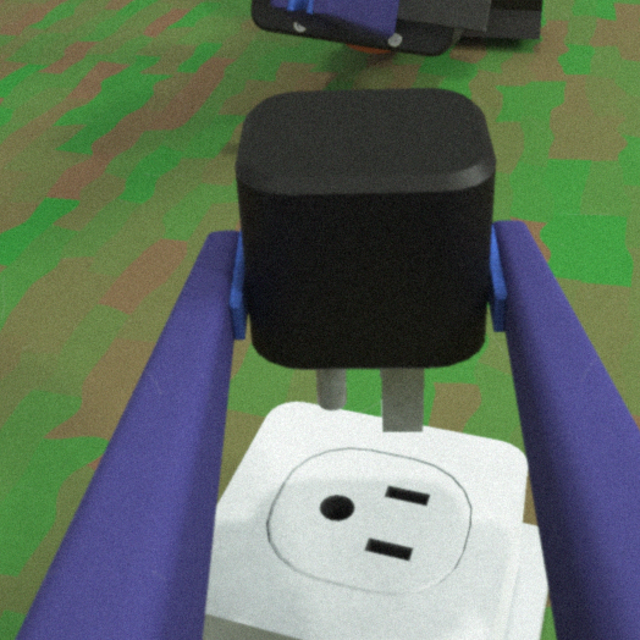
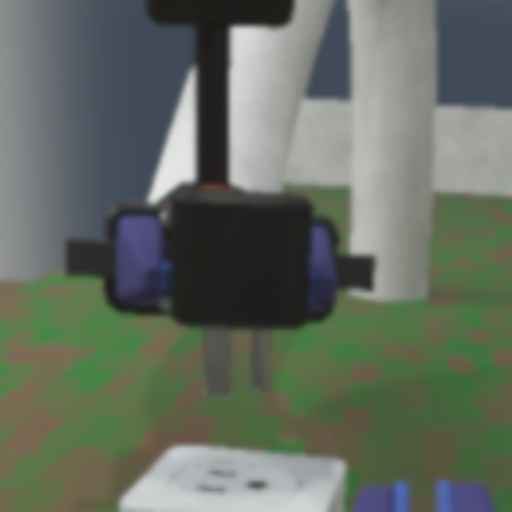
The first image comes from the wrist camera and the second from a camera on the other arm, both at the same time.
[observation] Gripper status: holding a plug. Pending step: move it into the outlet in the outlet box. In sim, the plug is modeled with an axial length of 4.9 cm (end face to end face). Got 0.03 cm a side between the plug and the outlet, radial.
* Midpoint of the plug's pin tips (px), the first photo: (368, 402)
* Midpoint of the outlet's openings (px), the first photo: (369, 515)
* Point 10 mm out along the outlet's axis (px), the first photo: (369, 472)
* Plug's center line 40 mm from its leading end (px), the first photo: (364, 187)
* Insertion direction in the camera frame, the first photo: [0.03, 0.87, 0.49]
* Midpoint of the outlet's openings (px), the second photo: (235, 482)
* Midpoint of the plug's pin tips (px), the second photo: (237, 390)
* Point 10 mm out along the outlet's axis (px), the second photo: (236, 446)
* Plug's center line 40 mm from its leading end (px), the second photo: (240, 231)
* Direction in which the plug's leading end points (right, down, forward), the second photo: [-0.05, 0.96, 0.28]
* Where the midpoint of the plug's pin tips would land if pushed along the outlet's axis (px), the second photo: (235, 482)
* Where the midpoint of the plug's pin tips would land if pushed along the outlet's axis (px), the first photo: (369, 515)

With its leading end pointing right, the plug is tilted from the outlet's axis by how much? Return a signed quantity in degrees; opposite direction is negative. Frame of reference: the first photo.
1

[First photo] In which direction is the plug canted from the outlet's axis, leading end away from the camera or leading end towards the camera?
Away

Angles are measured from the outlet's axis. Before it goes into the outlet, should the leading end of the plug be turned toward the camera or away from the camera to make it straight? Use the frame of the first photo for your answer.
toward

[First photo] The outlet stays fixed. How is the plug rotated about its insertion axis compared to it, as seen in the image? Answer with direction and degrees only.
counterclockwise 17 degrees

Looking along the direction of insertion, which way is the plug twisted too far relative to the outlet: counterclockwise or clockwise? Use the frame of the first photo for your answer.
counterclockwise
